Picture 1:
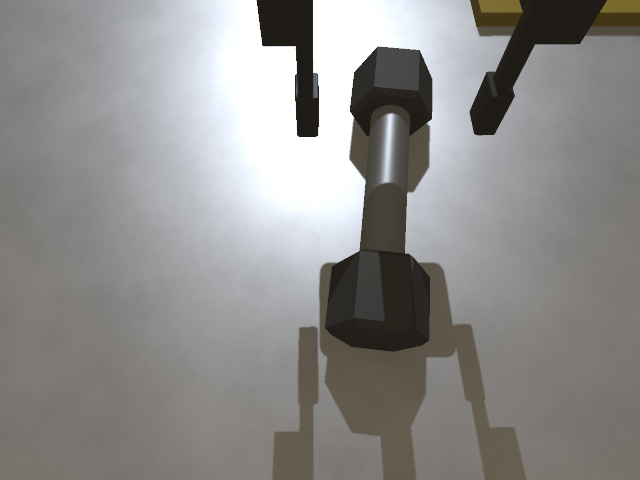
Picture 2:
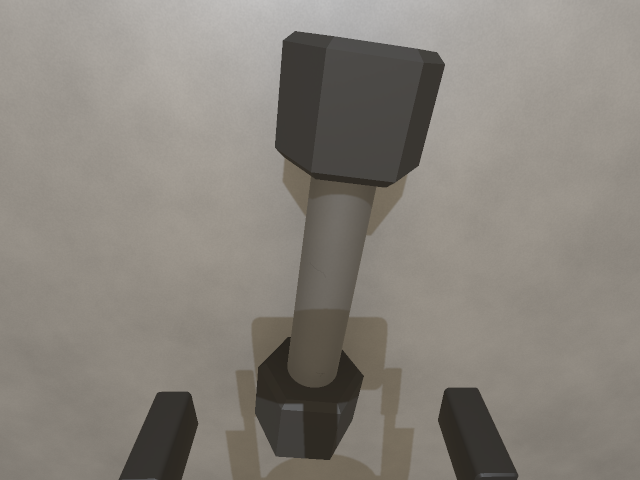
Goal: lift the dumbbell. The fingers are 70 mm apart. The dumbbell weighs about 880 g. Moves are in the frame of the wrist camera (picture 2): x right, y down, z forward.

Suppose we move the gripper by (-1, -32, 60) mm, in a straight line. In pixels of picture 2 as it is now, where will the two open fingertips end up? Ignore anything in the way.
(237, 276) and (395, 274)

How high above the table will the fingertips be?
13 mm

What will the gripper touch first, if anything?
Nothing

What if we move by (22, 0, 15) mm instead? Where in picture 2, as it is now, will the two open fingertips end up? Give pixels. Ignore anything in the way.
(278, 387) and (492, 384)
